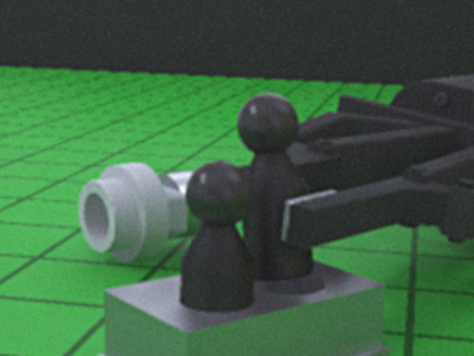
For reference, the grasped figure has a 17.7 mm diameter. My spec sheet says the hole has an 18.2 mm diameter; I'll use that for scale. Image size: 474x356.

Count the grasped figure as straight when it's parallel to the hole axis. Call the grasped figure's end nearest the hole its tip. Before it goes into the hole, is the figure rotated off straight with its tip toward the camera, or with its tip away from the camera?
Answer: It's rotated with its tip toward the camera.

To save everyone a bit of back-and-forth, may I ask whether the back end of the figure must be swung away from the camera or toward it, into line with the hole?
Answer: Toward

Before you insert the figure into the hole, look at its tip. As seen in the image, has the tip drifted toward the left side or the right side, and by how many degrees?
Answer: The right side, 7 degrees

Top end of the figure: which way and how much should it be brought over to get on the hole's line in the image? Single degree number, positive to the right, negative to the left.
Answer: 7°

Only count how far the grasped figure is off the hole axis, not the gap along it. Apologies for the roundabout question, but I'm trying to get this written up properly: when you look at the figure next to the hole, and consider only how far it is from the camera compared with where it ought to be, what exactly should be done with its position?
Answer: Move it closer to the camera

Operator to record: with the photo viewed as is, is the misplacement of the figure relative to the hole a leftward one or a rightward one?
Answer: Leftward
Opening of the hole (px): [289, 284]
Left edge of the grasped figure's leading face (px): [248, 276]
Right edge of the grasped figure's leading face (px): [312, 271]
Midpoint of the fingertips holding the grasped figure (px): [253, 210]
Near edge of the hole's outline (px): [289, 295]
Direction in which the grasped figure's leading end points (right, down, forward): [0.09, 0.98, 0.19]
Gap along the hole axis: 1.4 mm
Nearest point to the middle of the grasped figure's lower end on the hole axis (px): [289, 278]
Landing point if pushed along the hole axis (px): [279, 278]
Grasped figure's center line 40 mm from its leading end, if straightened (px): [286, 119]
